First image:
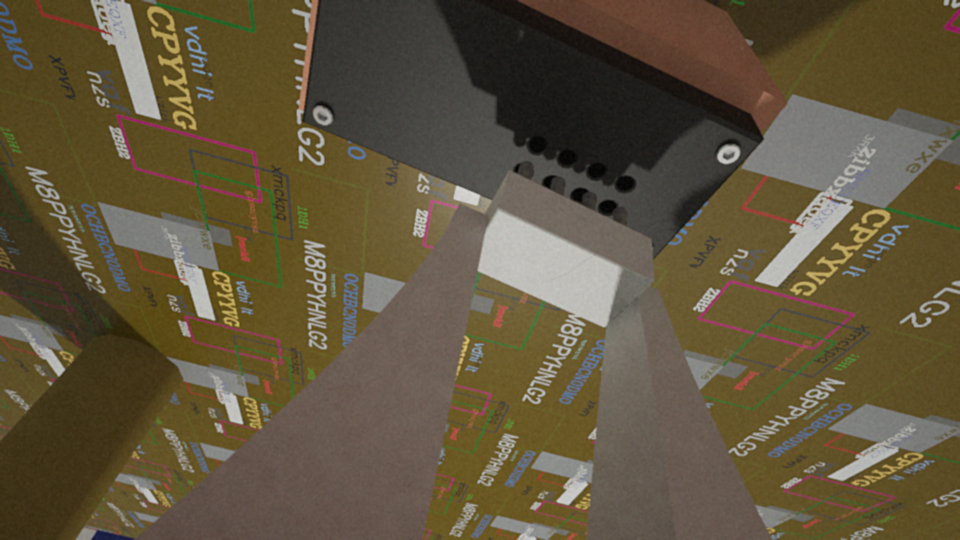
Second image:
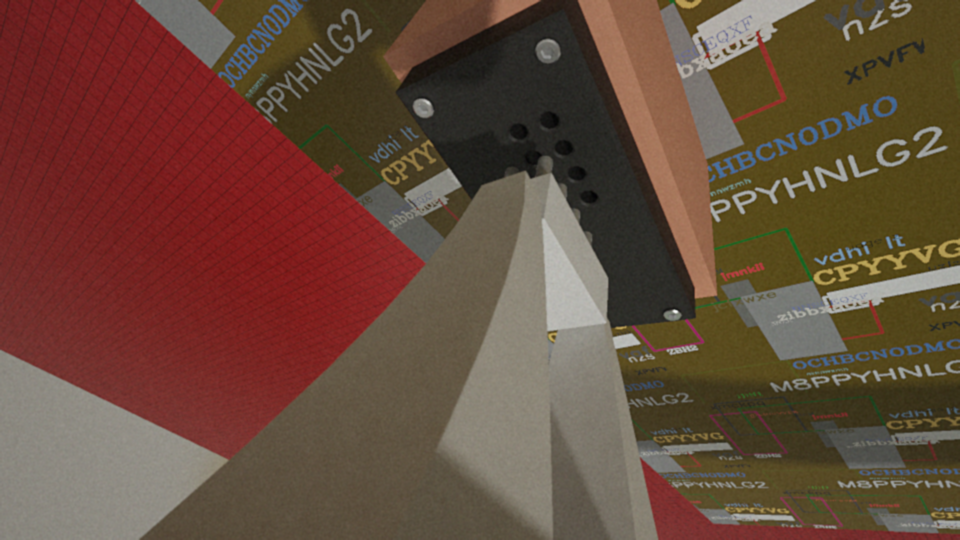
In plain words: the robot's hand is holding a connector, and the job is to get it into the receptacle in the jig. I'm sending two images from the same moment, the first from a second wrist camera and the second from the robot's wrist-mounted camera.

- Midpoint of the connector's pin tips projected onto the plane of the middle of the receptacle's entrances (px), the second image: (558, 173)

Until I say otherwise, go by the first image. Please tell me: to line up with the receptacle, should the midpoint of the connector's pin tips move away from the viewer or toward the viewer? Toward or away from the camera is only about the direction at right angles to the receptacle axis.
Away

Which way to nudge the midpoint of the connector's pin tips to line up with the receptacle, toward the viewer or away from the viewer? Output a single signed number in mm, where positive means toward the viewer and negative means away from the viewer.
-1.1
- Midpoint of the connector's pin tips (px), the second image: (550, 205)
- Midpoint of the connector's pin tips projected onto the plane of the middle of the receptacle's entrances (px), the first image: (566, 174)
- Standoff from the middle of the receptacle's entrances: 12.0 mm
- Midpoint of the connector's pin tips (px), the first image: (565, 202)
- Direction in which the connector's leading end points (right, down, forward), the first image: [0.20, -0.69, 0.69]

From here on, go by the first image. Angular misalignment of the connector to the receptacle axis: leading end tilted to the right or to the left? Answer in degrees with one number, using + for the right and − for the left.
3

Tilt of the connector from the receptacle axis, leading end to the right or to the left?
Right
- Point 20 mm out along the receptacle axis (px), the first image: (572, 228)
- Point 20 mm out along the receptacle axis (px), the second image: (541, 222)
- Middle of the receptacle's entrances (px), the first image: (574, 178)
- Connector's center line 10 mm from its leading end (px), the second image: (546, 236)

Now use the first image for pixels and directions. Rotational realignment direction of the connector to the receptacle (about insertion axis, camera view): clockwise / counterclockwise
counterclockwise

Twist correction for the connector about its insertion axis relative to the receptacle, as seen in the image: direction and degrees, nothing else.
counterclockwise 2°
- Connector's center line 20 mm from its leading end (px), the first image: (557, 261)
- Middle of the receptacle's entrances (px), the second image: (555, 167)

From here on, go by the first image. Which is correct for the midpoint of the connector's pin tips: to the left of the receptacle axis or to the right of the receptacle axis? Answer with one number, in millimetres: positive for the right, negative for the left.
-1.8
